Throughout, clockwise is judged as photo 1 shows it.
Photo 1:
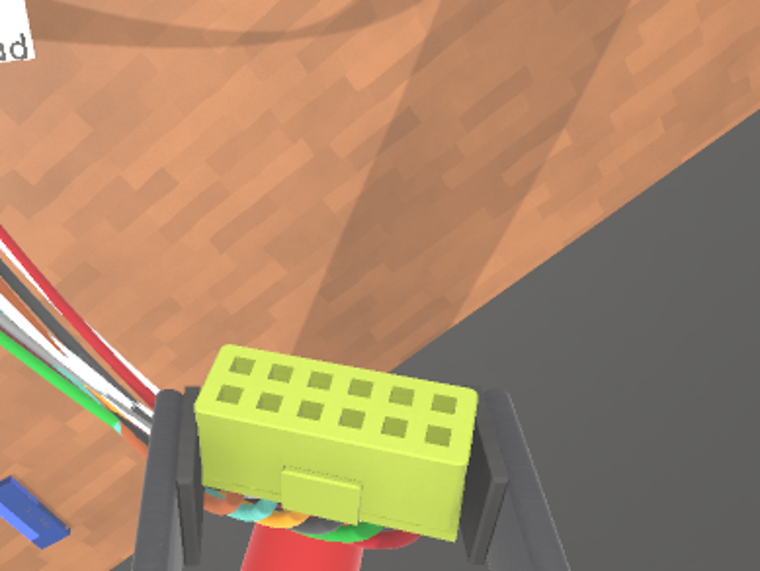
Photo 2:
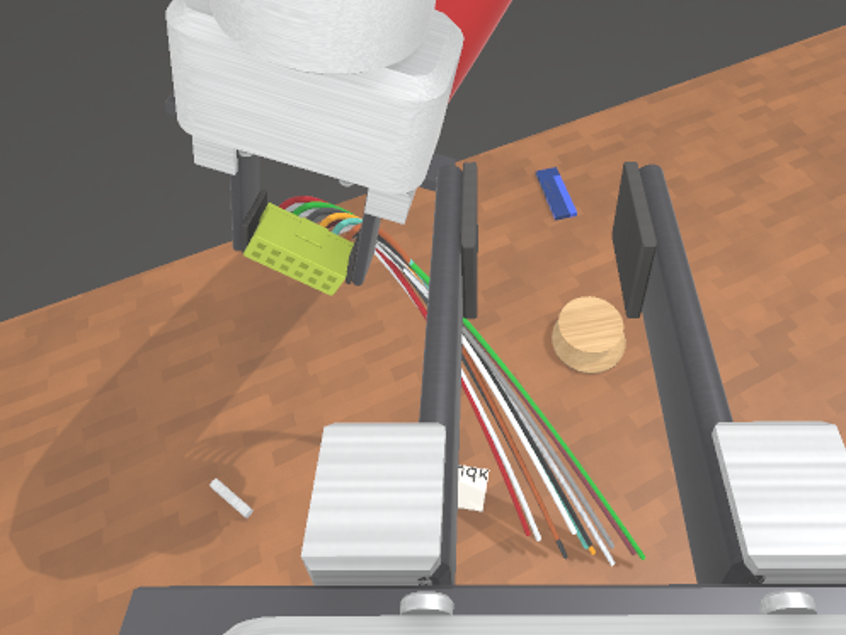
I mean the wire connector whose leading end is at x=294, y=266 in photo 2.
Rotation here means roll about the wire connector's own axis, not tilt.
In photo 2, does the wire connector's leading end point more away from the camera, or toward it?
toward
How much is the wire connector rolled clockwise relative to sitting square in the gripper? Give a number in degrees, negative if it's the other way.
+17
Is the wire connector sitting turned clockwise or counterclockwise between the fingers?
clockwise
